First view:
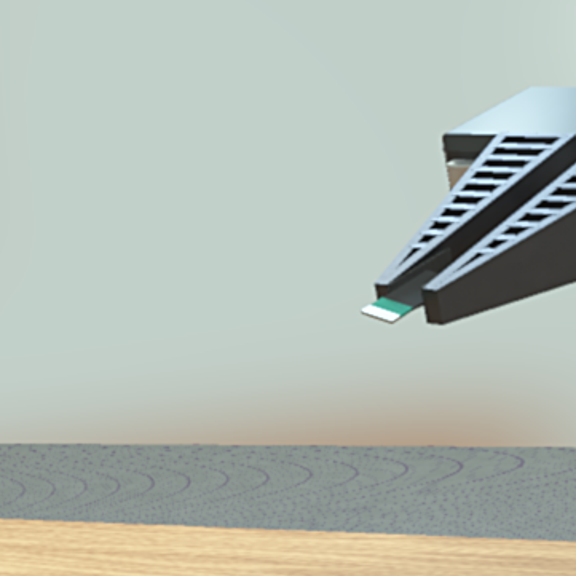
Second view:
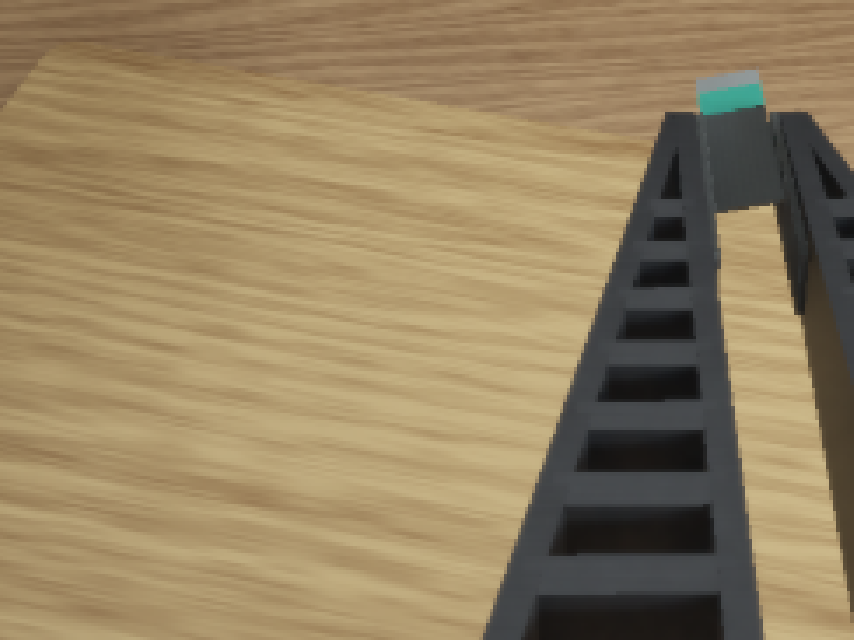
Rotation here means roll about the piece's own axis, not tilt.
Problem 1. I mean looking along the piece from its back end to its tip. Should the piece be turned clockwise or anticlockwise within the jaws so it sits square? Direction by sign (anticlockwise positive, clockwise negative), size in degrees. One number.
-11.8

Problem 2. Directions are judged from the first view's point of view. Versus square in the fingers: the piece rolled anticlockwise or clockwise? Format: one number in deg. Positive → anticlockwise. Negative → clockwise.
-11.8

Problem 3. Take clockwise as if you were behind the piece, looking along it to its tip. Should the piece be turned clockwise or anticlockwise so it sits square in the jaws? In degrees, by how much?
clockwise, 11.8°
